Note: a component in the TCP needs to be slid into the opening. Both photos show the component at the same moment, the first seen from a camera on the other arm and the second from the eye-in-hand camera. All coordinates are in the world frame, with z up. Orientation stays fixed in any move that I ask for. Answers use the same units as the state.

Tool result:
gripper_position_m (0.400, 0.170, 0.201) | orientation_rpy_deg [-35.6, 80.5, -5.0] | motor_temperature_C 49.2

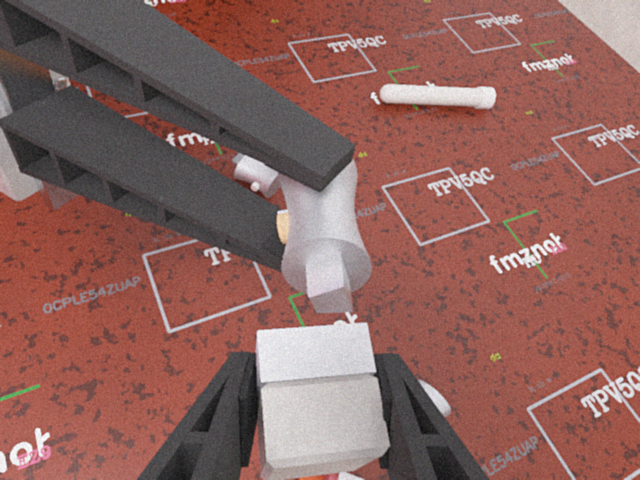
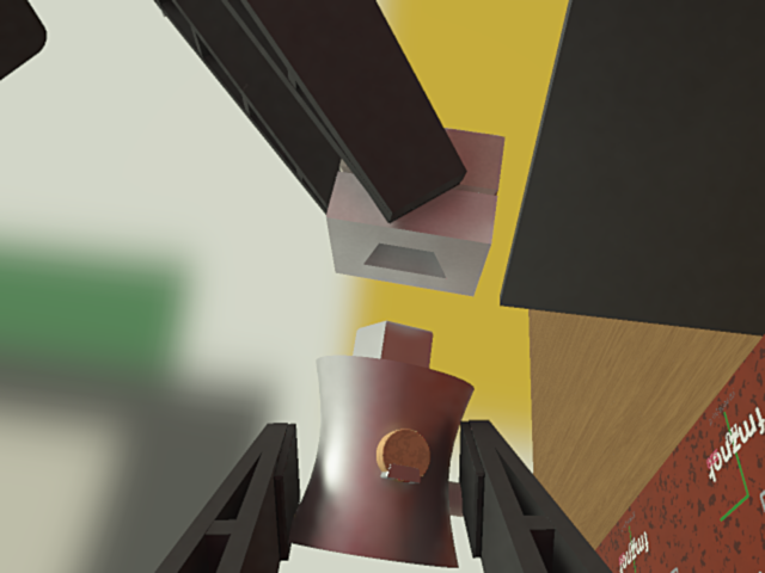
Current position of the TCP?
(0.400, 0.170, 0.201)
